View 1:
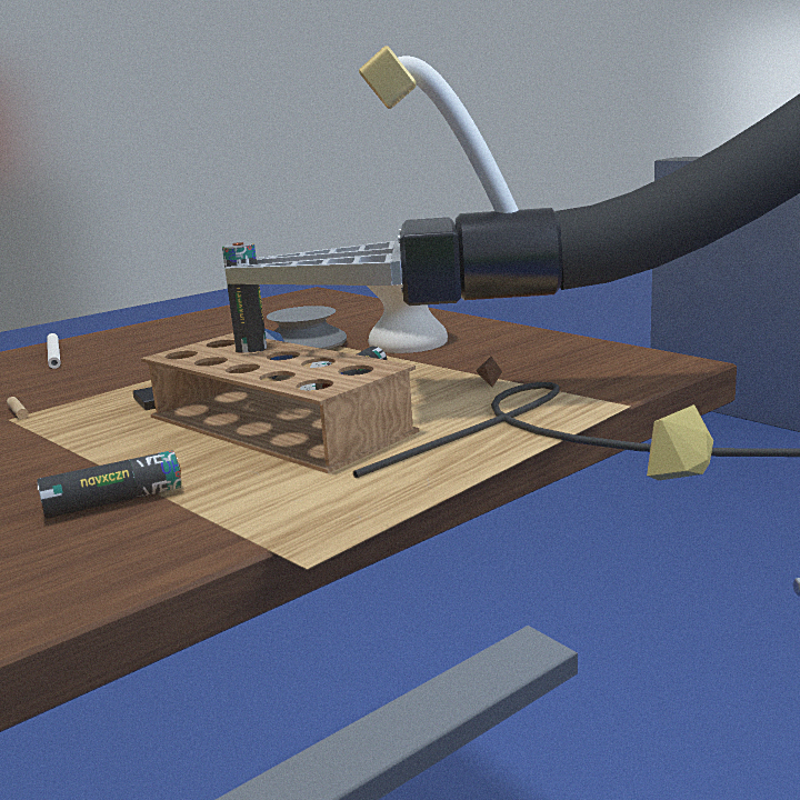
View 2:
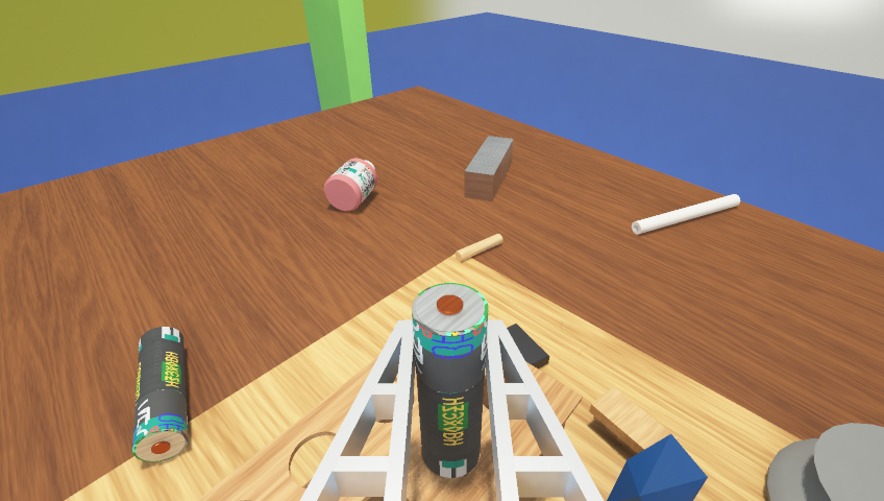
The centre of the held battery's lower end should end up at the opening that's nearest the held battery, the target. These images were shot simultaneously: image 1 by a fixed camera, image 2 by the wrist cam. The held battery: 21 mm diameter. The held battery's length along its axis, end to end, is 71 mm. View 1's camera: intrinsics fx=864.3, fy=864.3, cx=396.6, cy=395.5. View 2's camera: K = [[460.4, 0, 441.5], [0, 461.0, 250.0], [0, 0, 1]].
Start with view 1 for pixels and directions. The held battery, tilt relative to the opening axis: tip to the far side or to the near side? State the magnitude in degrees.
0°
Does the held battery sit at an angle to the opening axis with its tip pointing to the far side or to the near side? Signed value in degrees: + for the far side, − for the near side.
0
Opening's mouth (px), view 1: (251, 349)
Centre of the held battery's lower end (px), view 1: (251, 349)
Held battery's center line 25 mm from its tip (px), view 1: (246, 312)
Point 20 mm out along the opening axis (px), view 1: (247, 320)
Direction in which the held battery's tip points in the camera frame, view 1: [0.07, 0.95, 0.31]
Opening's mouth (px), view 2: (450, 449)
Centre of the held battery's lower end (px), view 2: (450, 449)
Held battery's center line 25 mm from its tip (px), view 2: (450, 407)
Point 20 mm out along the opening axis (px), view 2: (450, 416)
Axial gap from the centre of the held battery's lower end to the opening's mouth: 0.2 mm
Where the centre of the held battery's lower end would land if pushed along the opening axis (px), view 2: (450, 450)
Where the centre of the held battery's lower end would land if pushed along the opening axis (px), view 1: (251, 349)
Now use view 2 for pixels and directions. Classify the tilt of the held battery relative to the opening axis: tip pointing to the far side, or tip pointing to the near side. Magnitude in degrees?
0°
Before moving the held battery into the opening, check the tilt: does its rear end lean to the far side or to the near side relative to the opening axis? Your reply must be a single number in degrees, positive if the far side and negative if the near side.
0
